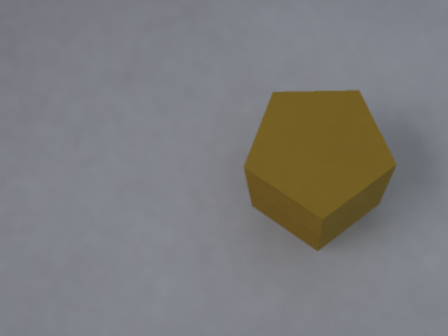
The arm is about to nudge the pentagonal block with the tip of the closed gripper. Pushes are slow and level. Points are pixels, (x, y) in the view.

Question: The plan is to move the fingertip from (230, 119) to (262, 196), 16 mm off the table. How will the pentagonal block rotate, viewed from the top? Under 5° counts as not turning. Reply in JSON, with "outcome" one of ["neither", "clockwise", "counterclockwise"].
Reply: {"outcome": "counterclockwise"}
